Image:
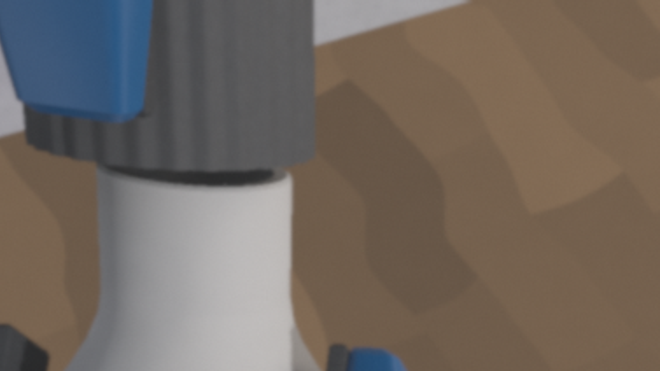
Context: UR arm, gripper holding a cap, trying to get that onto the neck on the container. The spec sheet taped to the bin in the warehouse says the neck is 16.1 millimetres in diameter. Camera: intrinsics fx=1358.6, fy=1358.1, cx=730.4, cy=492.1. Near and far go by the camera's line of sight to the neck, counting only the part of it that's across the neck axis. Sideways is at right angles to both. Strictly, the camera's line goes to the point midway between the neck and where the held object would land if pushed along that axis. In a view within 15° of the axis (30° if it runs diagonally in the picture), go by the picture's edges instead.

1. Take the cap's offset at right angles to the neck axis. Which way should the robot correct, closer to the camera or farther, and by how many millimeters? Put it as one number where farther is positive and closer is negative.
+2.6 mm
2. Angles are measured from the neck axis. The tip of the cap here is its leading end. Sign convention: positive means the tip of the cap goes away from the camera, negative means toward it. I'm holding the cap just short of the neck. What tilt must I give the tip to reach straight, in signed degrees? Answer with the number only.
2
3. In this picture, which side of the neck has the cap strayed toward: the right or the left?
It has strayed toward the left.
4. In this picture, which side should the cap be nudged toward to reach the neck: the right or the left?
It should be nudged toward the right.
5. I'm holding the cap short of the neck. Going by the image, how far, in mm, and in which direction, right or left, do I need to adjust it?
1.6 mm, right
